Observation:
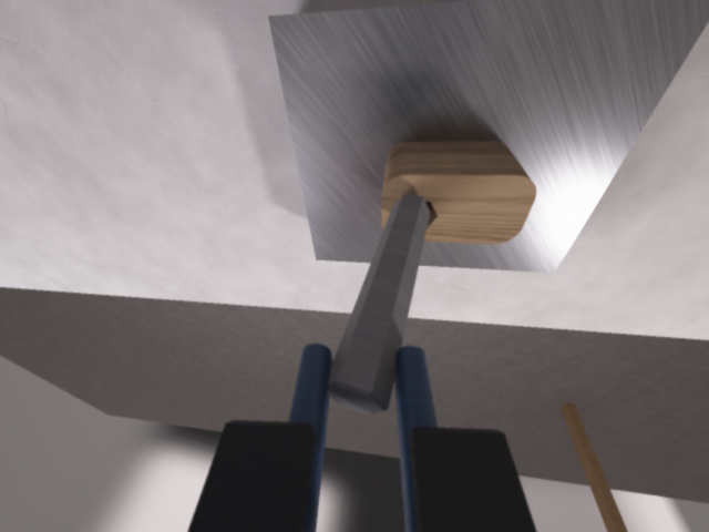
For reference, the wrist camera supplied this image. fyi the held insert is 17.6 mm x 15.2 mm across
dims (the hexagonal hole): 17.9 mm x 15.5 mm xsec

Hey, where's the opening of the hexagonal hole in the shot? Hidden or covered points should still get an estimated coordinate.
[418, 215]
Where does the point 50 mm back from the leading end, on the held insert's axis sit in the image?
[388, 286]
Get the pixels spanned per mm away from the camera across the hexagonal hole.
1.8
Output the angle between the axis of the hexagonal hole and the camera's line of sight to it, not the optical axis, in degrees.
33°
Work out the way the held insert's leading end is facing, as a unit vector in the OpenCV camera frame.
[0.30, -0.69, 0.66]
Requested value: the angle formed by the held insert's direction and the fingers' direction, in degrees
16°
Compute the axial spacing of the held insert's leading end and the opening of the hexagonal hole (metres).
0.0024 m
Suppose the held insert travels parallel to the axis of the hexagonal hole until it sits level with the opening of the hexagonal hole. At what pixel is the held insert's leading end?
[411, 206]
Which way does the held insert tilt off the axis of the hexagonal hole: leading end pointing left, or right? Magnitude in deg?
right, 10°
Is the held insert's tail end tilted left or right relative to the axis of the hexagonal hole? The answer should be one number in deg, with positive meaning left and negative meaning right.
10
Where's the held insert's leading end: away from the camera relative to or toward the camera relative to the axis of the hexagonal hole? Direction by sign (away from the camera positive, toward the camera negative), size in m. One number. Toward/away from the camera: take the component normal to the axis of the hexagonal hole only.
-0.0057
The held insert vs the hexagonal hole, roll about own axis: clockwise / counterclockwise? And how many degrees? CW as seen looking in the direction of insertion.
clockwise, 2°
